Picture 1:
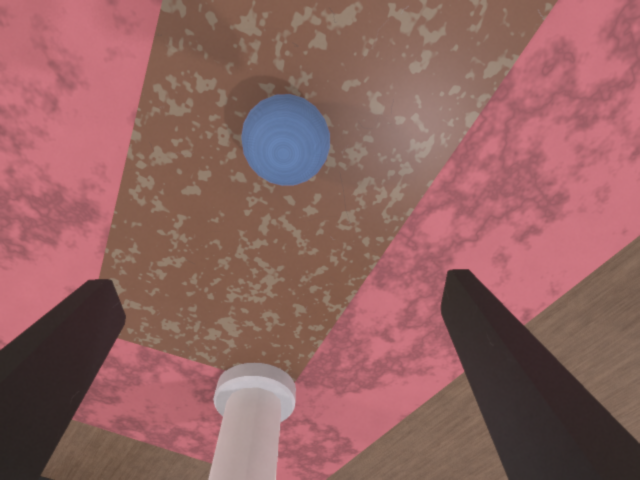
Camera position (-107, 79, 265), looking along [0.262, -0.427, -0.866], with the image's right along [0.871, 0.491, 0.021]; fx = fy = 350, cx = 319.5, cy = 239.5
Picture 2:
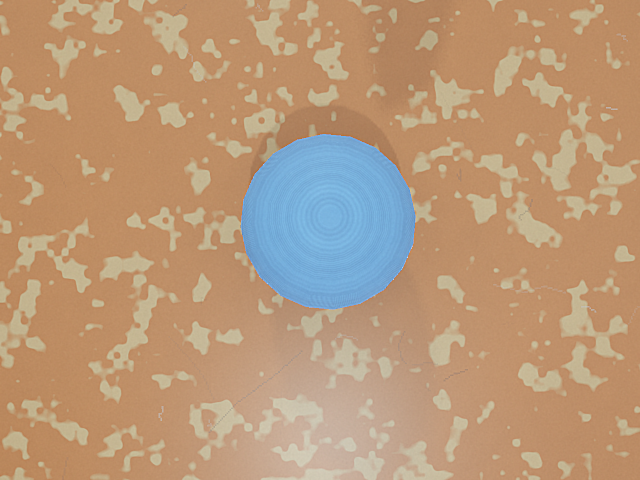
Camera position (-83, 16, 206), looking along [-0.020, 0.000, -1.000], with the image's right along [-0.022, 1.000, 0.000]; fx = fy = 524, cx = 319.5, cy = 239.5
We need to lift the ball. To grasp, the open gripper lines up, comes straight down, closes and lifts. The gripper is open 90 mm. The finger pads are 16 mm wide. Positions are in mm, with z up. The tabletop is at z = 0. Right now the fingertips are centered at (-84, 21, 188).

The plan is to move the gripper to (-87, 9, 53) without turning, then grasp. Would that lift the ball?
No.
